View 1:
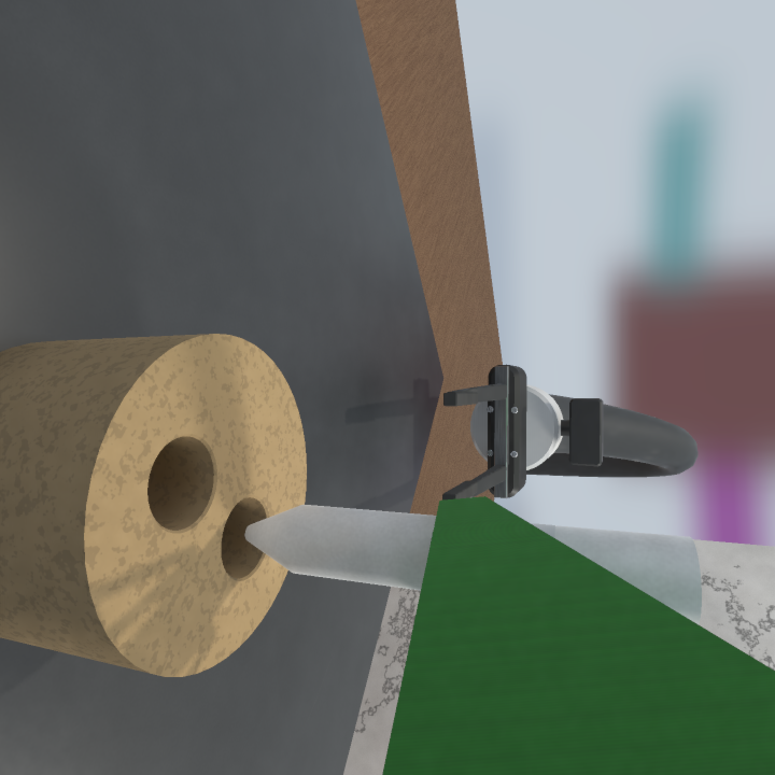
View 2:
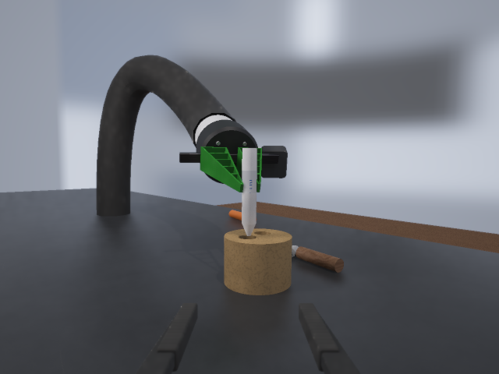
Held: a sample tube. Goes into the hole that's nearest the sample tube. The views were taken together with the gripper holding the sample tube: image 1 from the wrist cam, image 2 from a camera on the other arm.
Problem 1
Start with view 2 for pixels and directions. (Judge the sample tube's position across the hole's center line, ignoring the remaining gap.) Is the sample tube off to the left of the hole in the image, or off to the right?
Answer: It's off to the right.
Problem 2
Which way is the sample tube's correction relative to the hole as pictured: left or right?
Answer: Left
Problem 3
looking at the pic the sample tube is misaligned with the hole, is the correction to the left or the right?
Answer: to the left
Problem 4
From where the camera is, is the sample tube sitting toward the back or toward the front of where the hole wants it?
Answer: back
